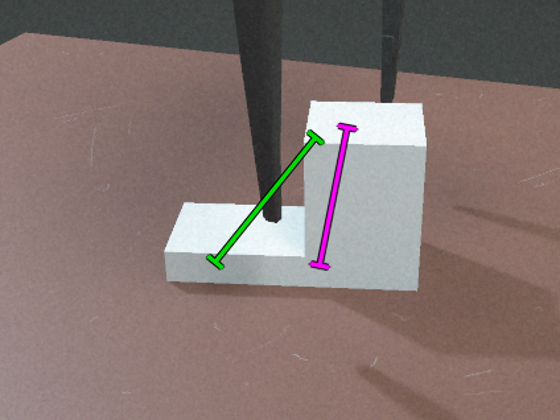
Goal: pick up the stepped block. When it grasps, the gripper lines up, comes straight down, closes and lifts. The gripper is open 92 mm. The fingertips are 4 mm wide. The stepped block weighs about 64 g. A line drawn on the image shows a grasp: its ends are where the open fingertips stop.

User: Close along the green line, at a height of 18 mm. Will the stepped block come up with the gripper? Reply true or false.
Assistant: false
